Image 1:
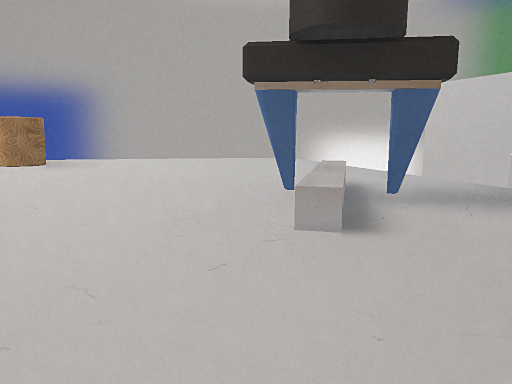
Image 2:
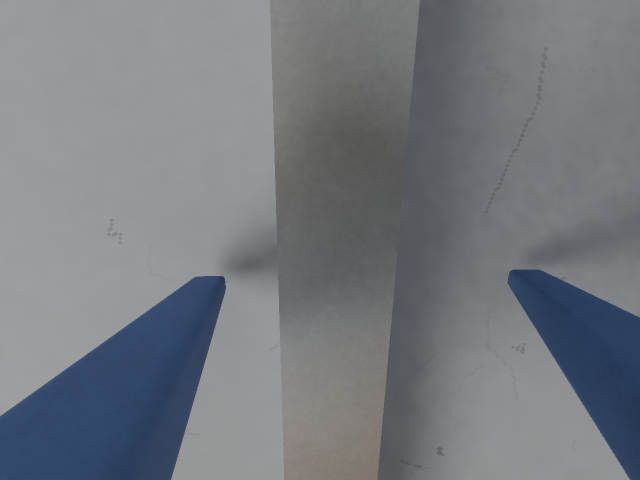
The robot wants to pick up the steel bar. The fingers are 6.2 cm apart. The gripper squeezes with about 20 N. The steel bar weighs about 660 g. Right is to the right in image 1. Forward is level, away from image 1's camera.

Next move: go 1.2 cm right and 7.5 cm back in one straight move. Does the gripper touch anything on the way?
Yes.
